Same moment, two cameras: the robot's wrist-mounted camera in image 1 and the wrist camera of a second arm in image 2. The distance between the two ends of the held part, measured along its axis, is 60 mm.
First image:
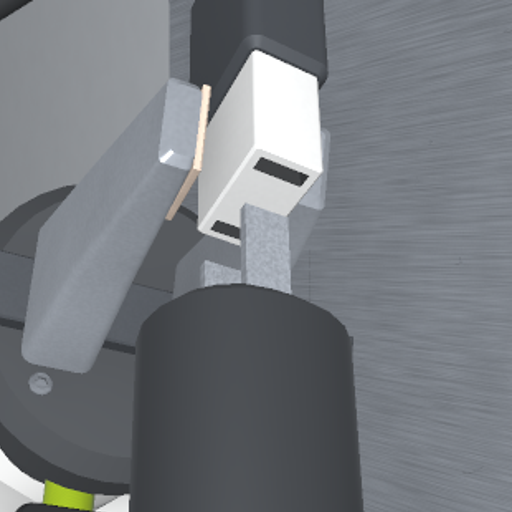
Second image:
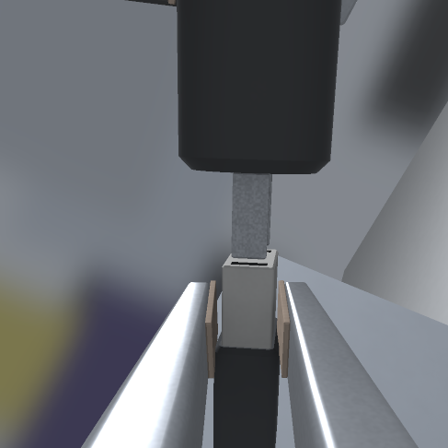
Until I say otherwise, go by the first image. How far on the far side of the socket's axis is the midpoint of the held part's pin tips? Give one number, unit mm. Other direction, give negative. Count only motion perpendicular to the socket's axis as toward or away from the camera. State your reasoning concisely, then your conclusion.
The first image: leading end at (242, 240), socket at (257, 203)
The second image: leading end at (251, 251), socket at (252, 256)
Let g be the gap along the axis, d the offset away from the first image's camera, and s the offset to the right in the first image
s ≈ -2.1 mm
In the first image it looks 4.7 mm out along the axis: 0.74 g + 0.67 d + 0.01 s = 4.7
In the second image it looks 1.1 mm out along the axis: 0.98 g - 0.2 d + 0.09 s = 1.1
Solving: g = 2.2 mm, d = 4.6 mm
So: +4.6
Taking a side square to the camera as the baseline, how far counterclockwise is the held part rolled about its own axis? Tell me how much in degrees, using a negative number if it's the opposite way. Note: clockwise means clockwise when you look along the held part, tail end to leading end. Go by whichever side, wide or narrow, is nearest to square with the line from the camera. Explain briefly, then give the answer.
Across its leading end, its midline runs from (221, 233) to (263, 247)
Square to the camera, that would run from (219, 240) to (265, 240)
So it's rolled about 27° clockwise
So: -27
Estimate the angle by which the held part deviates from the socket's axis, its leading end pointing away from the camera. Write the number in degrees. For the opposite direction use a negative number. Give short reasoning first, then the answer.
Leading end at (242, 240)
30 mm back along its center line: (245, 437)
If it were straight, that would be at (245, 436)
The difference has a component of 0.6 px away from the camera
At about 3.68 px/mm, that's 0.6 / 3.68 = 0.2 mm
Its tail end leans asin(0.2 / 30) = 0° that way
So: 0
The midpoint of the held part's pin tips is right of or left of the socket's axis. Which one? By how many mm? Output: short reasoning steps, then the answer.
Leading end at (242, 240), socket at (257, 203)
Gap along the axis ≈ 2.2 mm
Pushed straight in, it lands at (242, 227)
Its miss has a component of 15.7 px left
Scale that way ≈ 7.36 px/mm
Offset = 15.7 / 7.36 = 2.1 mm
So: Left, 2.1 mm
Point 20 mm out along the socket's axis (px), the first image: (260, 331)
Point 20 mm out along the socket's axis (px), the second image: (255, 156)
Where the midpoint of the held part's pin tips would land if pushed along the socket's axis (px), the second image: (251, 262)
